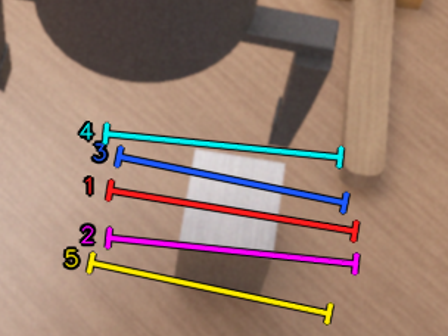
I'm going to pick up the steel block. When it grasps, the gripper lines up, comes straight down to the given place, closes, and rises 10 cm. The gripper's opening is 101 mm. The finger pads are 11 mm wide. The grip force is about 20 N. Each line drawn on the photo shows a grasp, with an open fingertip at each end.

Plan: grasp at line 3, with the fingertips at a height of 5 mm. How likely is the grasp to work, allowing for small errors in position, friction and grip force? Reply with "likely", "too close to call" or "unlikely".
unlikely
